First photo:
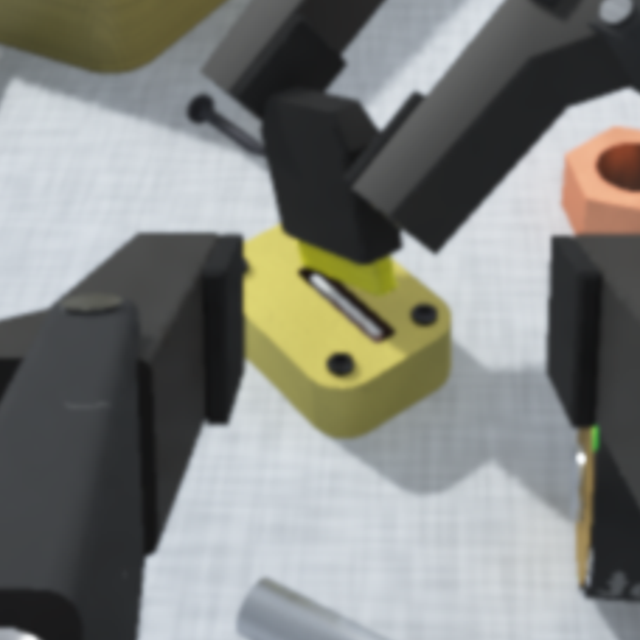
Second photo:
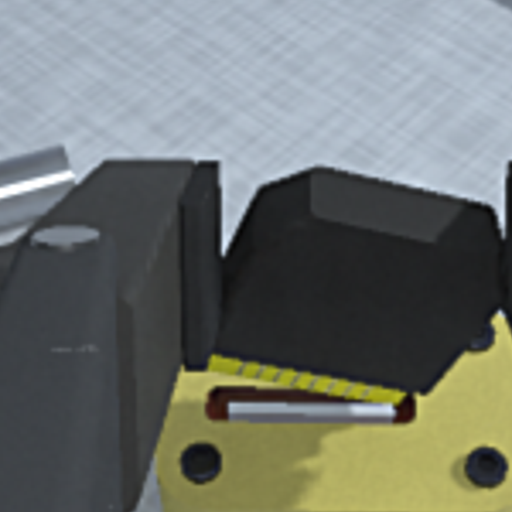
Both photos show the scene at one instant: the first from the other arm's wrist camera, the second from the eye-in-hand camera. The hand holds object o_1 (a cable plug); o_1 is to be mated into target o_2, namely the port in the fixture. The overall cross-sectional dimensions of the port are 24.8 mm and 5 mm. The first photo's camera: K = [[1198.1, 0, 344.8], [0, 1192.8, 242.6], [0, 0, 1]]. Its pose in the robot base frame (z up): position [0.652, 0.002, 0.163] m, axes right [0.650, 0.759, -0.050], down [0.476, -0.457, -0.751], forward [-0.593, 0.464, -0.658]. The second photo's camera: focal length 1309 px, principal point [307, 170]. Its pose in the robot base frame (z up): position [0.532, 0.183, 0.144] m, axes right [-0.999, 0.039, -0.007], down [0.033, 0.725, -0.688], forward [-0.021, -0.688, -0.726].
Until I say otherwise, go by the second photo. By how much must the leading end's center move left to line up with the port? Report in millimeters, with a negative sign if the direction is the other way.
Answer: -1.2
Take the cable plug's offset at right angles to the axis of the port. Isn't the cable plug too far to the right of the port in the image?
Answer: No
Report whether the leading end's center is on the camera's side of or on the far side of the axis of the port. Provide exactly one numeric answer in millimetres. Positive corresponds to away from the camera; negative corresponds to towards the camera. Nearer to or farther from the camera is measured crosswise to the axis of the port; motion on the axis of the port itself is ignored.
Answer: -0.1
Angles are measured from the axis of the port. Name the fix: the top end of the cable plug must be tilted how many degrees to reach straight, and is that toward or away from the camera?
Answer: 5.7 degrees away from the camera
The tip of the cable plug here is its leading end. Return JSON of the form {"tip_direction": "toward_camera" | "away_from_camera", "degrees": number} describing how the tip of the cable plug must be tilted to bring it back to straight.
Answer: {"tip_direction": "toward_camera", "degrees": 5.7}
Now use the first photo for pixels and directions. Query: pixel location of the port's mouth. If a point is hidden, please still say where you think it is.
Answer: [344, 301]
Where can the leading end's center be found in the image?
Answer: [347, 275]
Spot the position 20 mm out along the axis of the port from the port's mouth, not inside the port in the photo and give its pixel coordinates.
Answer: [338, 216]
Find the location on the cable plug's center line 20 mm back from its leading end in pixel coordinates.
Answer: [326, 169]
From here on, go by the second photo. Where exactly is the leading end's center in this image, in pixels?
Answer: [299, 371]
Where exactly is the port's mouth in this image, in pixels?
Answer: [310, 405]
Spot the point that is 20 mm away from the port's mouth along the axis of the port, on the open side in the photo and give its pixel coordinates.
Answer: [309, 300]
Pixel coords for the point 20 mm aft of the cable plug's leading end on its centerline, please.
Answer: [360, 279]
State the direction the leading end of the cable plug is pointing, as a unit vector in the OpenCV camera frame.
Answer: [-0.32, 0.58, 0.75]
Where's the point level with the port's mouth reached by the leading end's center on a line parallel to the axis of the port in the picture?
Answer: [300, 406]
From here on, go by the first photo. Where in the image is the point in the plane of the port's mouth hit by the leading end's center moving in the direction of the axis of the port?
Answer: [349, 304]
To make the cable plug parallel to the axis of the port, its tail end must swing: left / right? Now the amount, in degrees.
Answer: 6.7 deg right
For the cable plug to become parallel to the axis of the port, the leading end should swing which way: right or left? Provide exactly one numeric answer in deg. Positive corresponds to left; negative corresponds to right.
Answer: 6.7
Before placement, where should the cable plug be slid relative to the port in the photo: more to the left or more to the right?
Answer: It should be slid more to the left.
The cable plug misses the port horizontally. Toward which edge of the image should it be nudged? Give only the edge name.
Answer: left
